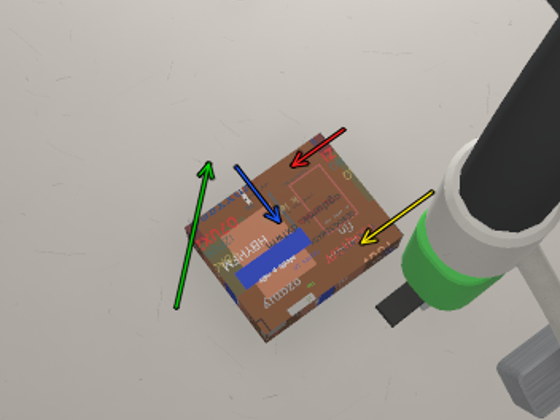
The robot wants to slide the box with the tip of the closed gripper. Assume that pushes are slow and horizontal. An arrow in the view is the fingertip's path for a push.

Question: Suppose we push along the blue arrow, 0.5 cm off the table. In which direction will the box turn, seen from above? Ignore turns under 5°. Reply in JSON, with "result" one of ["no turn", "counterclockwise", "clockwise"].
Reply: {"result": "no turn"}
